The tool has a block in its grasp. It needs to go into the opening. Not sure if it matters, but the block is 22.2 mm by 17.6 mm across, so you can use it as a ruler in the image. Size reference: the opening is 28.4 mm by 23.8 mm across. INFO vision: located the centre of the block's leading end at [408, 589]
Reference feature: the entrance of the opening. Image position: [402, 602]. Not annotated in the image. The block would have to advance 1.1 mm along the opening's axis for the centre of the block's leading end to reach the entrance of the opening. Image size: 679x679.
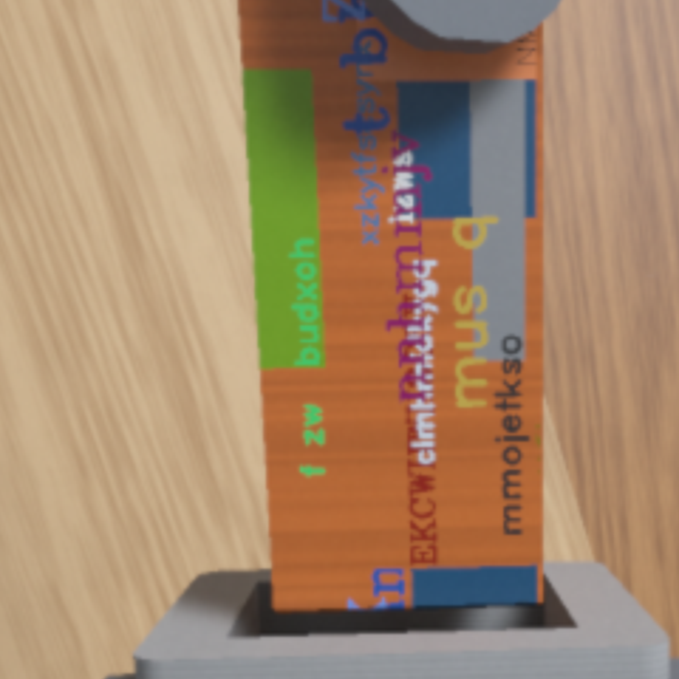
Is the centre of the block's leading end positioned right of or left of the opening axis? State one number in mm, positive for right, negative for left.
0.5
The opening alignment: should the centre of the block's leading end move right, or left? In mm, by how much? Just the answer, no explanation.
Left, 0.5 mm
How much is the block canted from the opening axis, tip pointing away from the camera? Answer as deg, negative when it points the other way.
0
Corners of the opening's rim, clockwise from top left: [257, 581], [544, 573], [579, 628], [225, 638]
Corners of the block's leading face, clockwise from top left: [291, 574], [521, 568], [543, 606], [274, 614]
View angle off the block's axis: 79°
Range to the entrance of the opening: 11.1 cm
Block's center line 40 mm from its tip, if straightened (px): [393, 102]
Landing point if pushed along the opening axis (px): [408, 602]
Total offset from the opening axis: 0.5 mm
